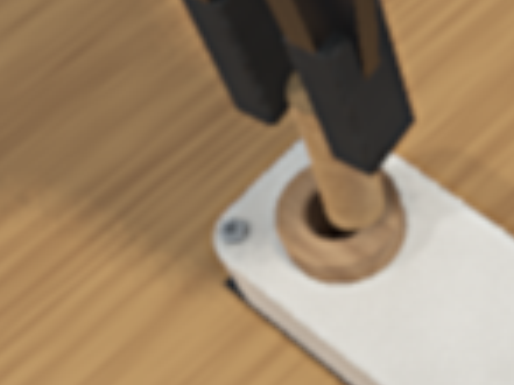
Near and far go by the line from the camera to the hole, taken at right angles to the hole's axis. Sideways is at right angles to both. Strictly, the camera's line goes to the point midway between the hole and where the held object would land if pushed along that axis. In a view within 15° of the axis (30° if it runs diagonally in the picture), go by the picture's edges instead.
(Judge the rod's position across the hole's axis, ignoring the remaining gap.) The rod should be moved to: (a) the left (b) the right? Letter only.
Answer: a
